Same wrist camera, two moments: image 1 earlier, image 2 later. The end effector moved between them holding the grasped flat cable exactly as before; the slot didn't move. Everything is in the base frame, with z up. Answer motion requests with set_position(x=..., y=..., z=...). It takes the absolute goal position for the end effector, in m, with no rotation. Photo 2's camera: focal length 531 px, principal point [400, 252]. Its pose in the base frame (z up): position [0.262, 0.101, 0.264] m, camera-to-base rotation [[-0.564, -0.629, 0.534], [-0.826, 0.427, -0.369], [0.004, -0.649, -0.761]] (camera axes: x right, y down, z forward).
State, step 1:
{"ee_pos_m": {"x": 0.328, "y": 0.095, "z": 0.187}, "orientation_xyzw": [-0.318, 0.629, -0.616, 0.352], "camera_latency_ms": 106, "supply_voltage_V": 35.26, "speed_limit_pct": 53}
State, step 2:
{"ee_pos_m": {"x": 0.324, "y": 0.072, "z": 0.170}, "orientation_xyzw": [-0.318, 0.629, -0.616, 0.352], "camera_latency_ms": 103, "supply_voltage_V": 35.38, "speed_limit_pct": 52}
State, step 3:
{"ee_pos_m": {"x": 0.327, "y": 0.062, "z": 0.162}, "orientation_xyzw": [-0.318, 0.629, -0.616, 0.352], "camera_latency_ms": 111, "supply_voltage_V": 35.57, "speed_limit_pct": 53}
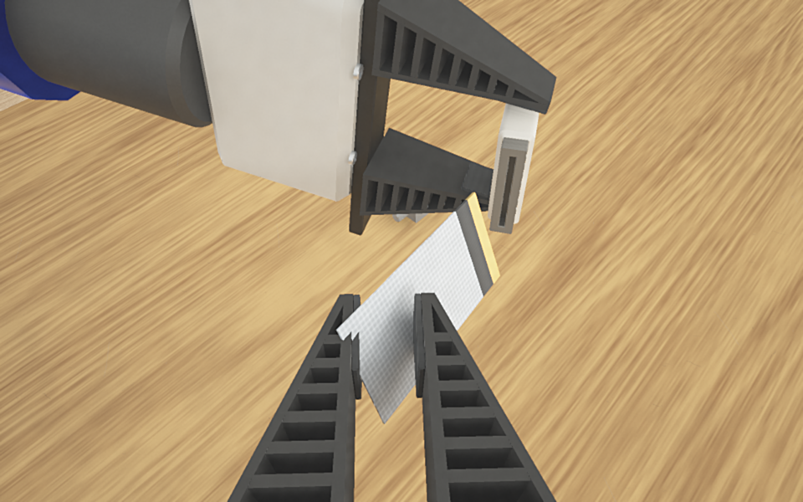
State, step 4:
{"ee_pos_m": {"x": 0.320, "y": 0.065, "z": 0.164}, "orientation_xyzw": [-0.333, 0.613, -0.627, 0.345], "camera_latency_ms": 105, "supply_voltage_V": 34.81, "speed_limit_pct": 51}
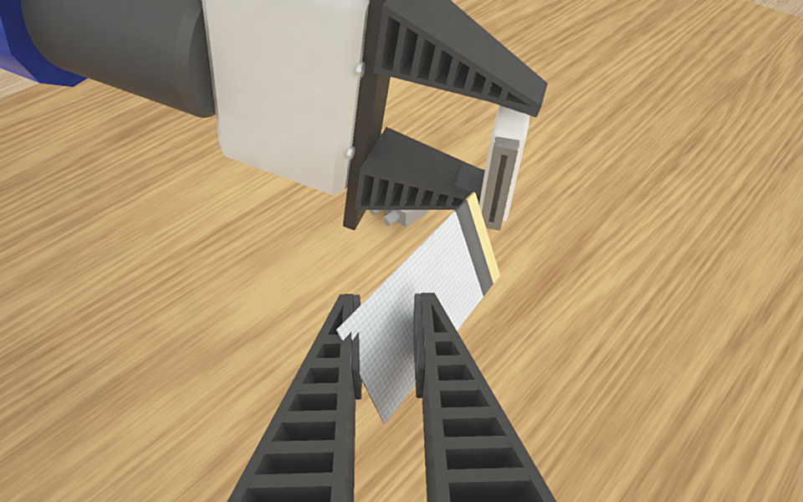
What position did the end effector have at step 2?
{"x": 0.324, "y": 0.072, "z": 0.170}
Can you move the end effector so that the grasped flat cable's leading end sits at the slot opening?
set_position(x=0.337, y=0.045, z=0.157)
